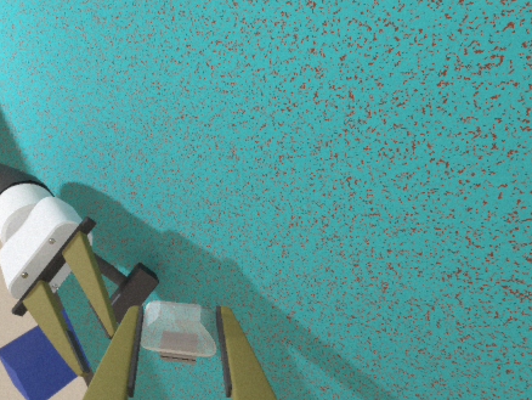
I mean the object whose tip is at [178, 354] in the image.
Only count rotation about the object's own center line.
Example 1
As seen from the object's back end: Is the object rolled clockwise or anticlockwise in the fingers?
Clockwise
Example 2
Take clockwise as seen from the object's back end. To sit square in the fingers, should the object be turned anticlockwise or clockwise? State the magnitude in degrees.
Anticlockwise, 7°
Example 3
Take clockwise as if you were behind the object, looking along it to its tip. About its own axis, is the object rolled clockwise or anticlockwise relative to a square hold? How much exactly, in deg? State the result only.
Clockwise, 7°
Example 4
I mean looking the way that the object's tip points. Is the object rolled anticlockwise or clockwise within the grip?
Clockwise
